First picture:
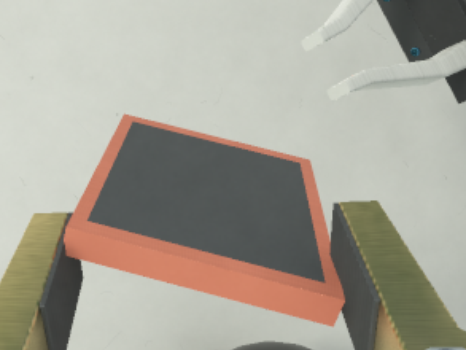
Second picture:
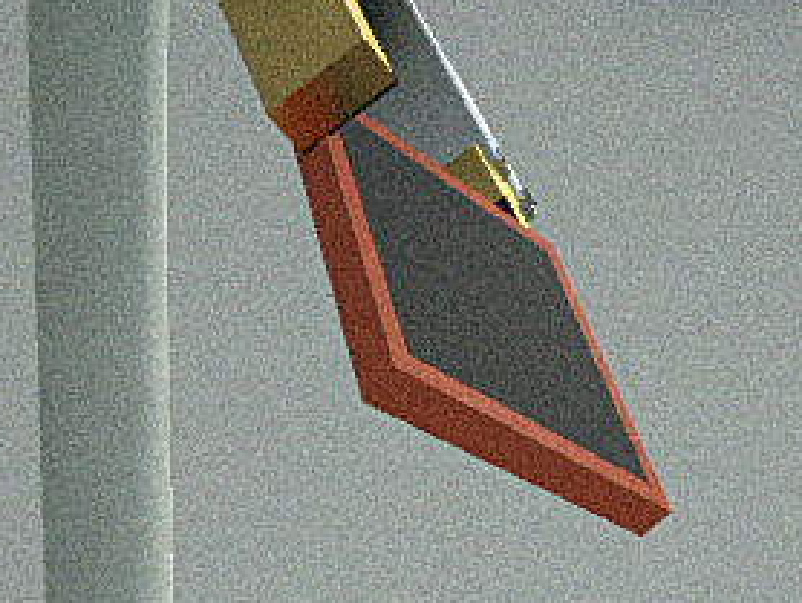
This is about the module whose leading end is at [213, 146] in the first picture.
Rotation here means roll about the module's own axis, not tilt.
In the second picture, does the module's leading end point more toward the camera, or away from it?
toward
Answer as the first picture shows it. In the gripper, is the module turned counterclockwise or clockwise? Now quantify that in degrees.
clockwise, 16.4°
